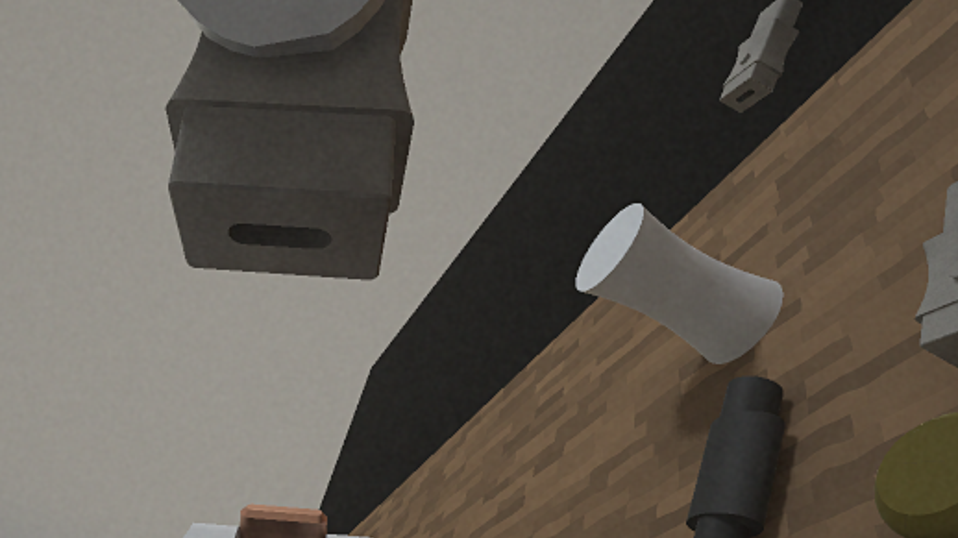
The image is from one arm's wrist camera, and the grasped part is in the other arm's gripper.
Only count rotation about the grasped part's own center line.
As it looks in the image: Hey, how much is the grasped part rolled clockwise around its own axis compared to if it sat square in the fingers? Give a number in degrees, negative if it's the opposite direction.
4
